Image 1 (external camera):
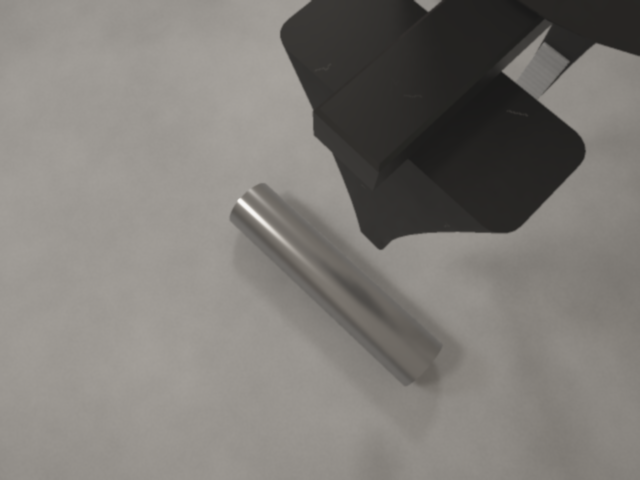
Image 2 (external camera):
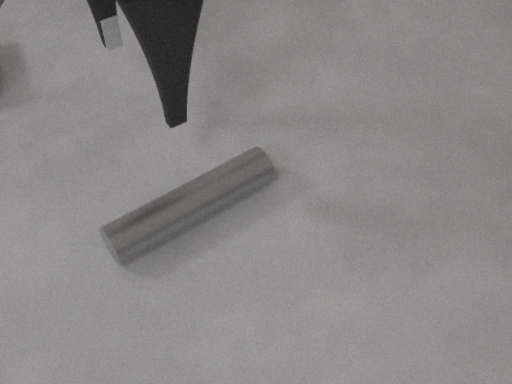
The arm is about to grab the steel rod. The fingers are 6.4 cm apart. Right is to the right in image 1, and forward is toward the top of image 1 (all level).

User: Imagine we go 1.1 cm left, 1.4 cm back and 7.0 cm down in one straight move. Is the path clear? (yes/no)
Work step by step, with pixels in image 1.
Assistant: Path of the gripper's tip: [458, 156] to [389, 252]
Height above the table: 5.4 cm to -1.5 cm
After 3.6 cm, a finger hits the steel rod at [352, 286].
Answer: no
